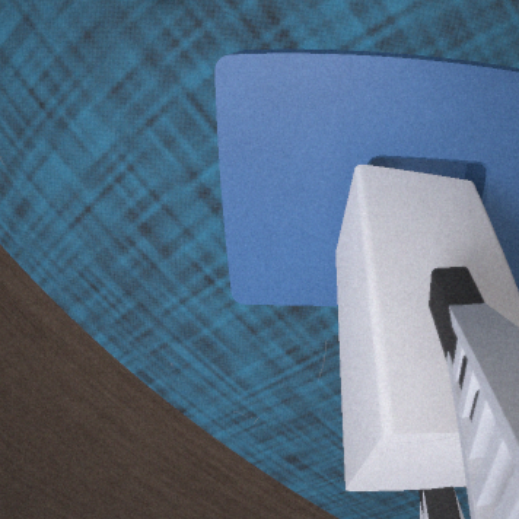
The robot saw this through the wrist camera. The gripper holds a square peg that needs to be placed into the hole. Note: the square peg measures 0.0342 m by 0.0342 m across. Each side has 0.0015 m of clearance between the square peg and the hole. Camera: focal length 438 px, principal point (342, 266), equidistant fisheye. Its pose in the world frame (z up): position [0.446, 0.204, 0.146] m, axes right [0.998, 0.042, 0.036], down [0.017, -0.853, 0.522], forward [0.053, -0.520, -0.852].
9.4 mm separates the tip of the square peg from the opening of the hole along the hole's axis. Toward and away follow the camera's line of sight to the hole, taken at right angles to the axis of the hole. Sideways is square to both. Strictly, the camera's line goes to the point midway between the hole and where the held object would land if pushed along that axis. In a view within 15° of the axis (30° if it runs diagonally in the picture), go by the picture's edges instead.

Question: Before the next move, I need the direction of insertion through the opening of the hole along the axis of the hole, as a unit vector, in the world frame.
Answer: [0.00, 0.00, -1.00]
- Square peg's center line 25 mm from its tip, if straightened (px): (418, 265)
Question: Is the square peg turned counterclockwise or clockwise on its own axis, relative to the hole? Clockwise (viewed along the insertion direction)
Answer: Clockwise
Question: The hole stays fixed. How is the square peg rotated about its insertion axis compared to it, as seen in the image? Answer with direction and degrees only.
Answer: clockwise 7 degrees
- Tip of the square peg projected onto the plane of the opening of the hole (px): (397, 207)
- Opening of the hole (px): (424, 217)
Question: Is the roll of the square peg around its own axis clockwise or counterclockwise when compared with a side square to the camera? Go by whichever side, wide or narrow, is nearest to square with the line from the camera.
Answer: Clockwise
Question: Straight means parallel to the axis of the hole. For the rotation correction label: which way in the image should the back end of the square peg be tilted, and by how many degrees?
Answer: Right, 6°
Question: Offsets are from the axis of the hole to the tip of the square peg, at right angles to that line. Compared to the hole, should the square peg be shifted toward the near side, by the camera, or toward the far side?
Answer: Toward the far side, 6.7 mm.
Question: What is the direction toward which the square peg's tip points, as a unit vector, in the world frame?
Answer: [-0.01, 0.25, -0.97]
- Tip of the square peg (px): (402, 220)
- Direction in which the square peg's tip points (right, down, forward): [-0.04, -0.72, 0.69]
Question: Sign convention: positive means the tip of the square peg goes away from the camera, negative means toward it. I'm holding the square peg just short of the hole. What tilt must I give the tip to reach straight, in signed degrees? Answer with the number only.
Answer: 13
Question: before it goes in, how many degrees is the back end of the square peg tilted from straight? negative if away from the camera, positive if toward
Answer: -13°
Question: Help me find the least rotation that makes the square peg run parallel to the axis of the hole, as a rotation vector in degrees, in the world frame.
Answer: [-15, -1, 0]
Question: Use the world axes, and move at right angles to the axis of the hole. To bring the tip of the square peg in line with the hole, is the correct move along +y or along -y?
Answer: -y
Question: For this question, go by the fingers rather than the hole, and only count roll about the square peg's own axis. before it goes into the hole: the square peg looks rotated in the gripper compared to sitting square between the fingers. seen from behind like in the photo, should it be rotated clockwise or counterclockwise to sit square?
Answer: counterclockwise
